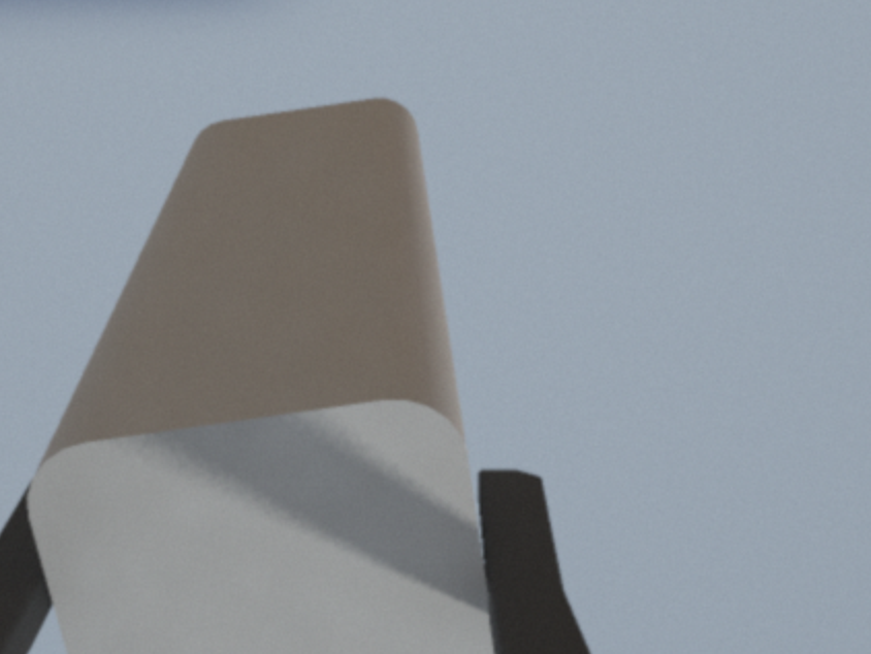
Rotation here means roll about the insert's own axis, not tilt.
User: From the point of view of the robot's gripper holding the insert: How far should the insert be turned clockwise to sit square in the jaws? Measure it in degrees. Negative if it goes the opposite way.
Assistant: 8
